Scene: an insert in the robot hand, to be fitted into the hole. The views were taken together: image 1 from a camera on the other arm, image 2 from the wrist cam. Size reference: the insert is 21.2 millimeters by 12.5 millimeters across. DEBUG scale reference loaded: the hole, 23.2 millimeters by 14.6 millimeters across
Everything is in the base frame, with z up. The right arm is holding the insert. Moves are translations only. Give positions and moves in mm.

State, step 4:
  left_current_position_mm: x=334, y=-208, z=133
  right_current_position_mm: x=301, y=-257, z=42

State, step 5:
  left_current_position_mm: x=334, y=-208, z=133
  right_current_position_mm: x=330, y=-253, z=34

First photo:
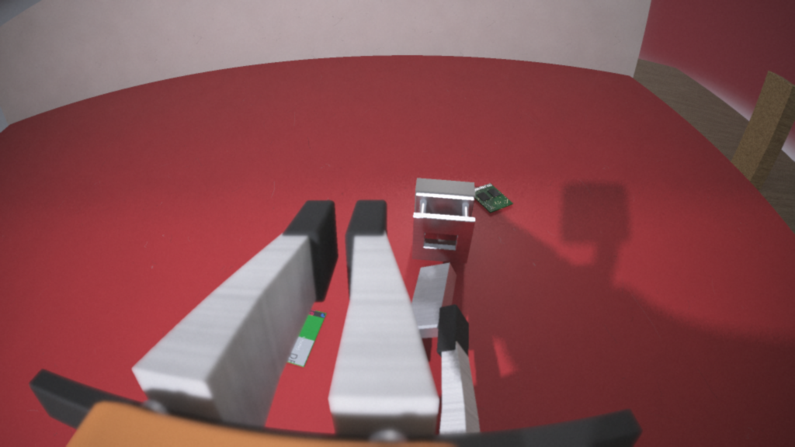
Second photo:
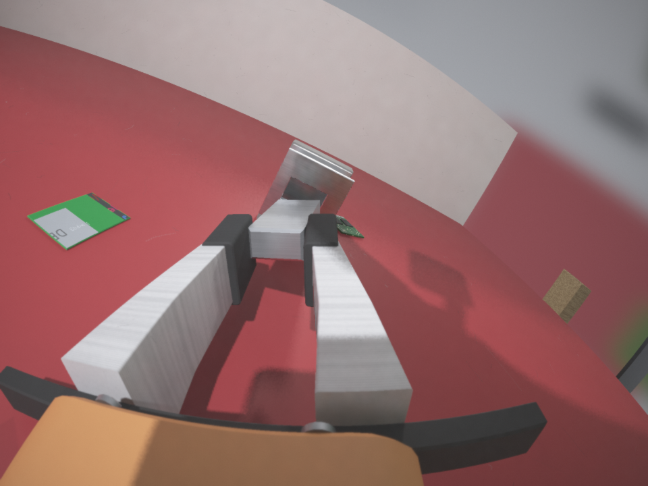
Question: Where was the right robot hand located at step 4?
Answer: x=301, y=-257, z=42
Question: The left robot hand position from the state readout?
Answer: x=334, y=-208, z=133
